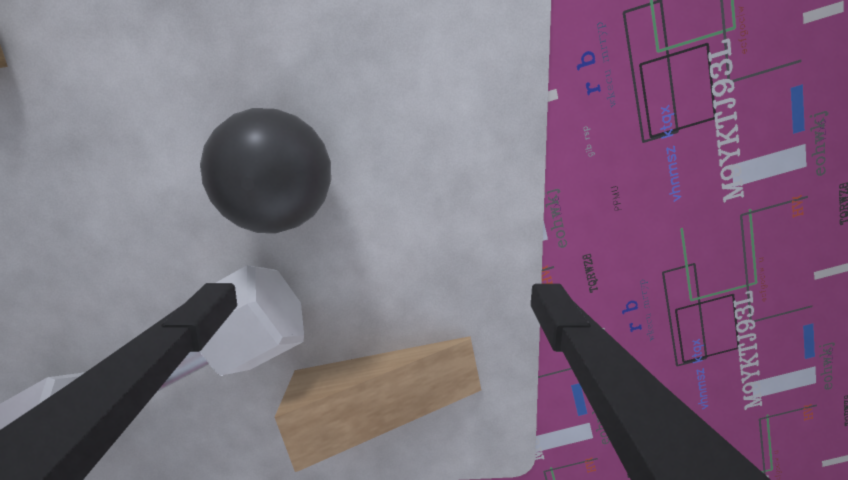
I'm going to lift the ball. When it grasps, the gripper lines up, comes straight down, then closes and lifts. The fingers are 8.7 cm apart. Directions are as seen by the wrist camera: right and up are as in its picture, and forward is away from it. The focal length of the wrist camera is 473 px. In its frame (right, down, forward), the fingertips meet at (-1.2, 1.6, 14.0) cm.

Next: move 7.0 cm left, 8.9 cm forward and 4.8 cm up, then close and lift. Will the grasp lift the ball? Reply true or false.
true

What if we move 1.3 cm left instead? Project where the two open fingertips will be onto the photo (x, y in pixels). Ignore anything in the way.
(192, 295) and (487, 295)

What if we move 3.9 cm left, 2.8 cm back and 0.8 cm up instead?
(27, 274) and (394, 274)

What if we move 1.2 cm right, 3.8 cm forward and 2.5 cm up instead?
(308, 216) and (539, 217)
